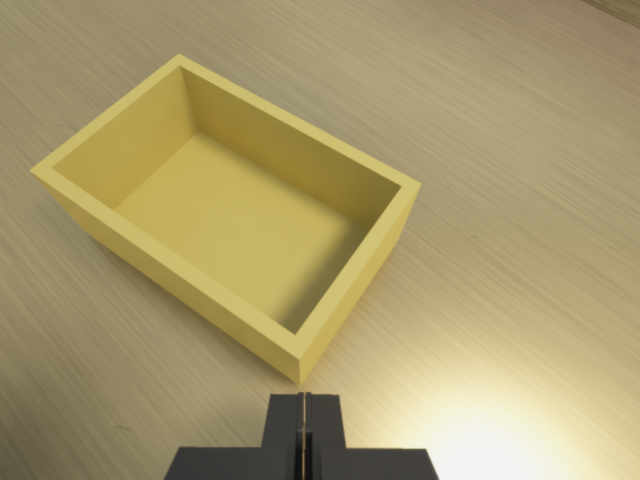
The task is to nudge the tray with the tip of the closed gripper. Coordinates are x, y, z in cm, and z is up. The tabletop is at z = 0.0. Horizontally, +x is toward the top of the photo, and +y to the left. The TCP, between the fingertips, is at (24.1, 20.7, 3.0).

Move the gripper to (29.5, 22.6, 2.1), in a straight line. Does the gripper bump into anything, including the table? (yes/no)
yes
